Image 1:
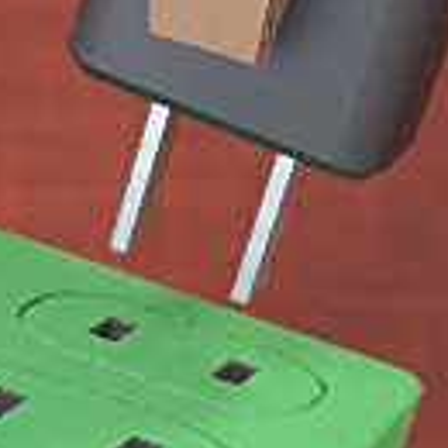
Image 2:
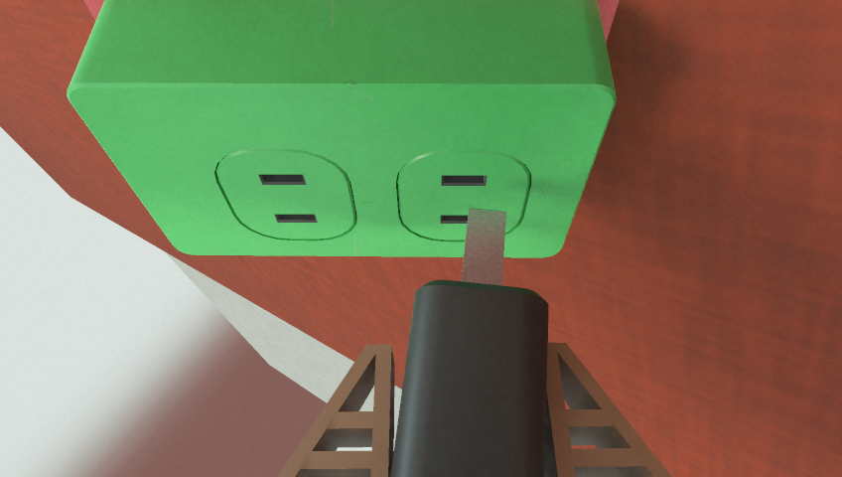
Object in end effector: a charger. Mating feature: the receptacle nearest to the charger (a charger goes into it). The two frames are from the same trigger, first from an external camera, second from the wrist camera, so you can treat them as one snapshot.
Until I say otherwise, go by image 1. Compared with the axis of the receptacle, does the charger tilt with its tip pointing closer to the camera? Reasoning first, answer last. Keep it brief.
If it were straight, the charger would be seen about 76° from end-on
It's seen about 69° from end-on
Its back end leans 76 - 69 = 7° closer to the camera, so its tip points farther from the camera
Final answer: no
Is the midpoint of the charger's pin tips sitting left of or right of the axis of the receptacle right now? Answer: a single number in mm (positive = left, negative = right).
0.9
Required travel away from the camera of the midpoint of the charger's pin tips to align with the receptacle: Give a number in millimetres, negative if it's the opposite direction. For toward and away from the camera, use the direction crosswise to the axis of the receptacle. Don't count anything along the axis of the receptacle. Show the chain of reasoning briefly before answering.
Image 1: tip at x=186, y=269, receptacle at x=173, y=350
Image 2: tip at x=484, y=228, receptacle at x=462, y=201
Let g be the gap along the axis, d the offset away from image 1's camera, and s the offset to the right in image 1
s ≈ -0.9 mm
In image 1 it looks 7.8 mm out along the axis: 0.96 g + 0.27 d = 7.8
In image 2 it looks 3.8 mm across the axis (right is positive): 0.99 d + 0.16 s = 3.8
Solving: g = 7.0 mm, d = 4.0 mm
Final answer: -4.0
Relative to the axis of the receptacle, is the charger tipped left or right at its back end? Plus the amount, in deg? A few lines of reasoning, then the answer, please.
Tip at x=186, y=269
10 mm back along its center line: x=217, y=174
If it were straight, that would be at x=214, y=170
The difference has a component of 4.1 px right
At about 10.58 px/mm, that's 4.1 / 10.58 = 0.4 mm
Its back end leans asin(0.4 / 10) = 2° that way, so its tip points left
Final answer: right, 2°
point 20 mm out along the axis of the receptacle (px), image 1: x=230, y=149
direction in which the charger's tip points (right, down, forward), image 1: [-0.29, 0.83, 0.48]
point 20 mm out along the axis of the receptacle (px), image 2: x=464, y=299
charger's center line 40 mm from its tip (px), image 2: x=464, y=467
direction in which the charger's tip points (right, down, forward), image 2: [0.12, -0.89, 0.45]
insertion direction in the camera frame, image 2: [0.02, -0.86, 0.51]
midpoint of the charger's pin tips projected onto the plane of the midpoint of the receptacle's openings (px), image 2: x=483, y=195
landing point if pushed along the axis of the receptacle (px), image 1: x=167, y=337
